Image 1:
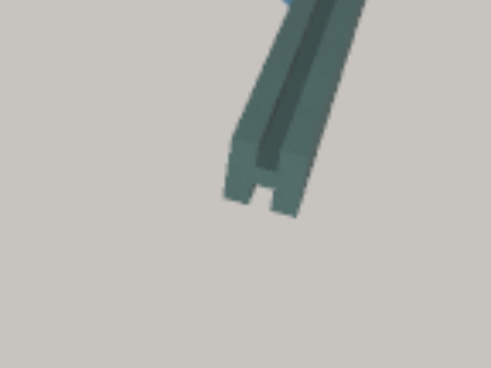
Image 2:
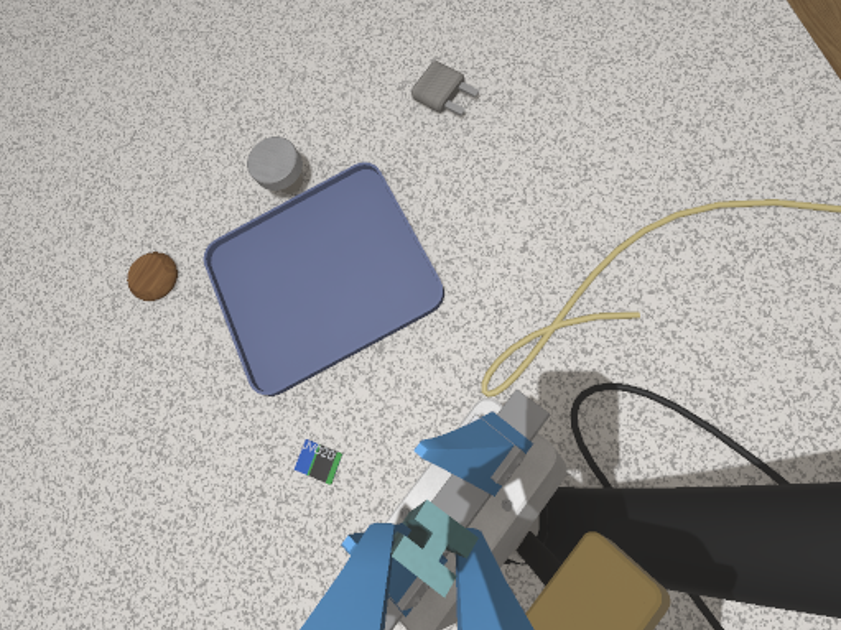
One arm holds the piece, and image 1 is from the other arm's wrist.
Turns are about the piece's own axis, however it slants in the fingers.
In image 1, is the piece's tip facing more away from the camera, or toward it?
toward
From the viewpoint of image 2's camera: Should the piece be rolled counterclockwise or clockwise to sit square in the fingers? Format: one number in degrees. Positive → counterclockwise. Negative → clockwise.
+31
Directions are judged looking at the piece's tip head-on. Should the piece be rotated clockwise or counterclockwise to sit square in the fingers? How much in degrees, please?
clockwise, 31°
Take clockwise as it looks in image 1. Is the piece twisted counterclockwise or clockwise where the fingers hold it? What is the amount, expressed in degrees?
counterclockwise, 31°
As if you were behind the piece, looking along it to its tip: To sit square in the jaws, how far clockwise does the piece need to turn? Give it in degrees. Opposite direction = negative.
-31
